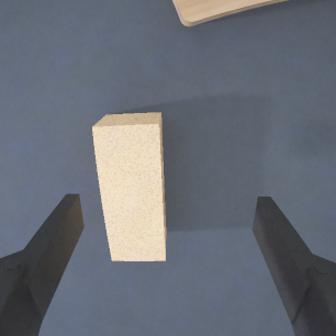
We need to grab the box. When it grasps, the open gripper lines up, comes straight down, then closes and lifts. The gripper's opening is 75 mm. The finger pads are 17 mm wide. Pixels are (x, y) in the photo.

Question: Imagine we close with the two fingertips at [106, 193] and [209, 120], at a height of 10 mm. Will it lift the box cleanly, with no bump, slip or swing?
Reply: No
